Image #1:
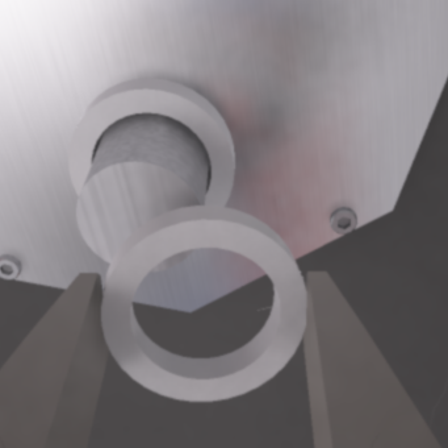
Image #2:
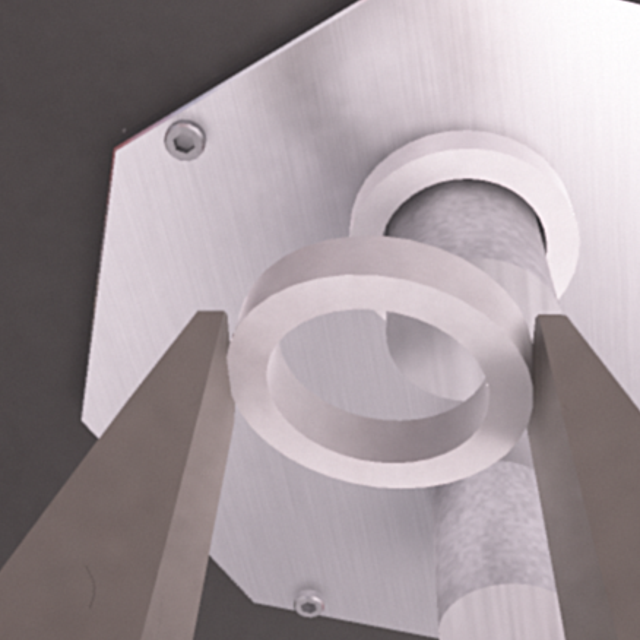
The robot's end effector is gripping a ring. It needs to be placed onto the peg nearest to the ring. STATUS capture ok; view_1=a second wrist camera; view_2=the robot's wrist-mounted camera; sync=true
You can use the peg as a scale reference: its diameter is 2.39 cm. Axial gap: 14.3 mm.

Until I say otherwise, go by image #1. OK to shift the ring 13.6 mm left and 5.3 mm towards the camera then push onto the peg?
Not yet. Tilt the ring's tail end 4.8 degrees left and 9.5 degrees away from the camera, pivoting on its leading end. Then make that move, and push it straight on.
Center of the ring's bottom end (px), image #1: (203, 298)
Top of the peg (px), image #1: (140, 220)
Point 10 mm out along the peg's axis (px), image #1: (133, 248)
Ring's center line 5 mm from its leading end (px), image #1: (205, 311)
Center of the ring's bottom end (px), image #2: (382, 348)
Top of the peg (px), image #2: (473, 332)
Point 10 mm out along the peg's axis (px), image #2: (480, 379)
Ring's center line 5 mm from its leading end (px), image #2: (377, 379)
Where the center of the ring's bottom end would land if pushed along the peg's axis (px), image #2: (383, 283)
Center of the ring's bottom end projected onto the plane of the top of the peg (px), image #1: (207, 254)
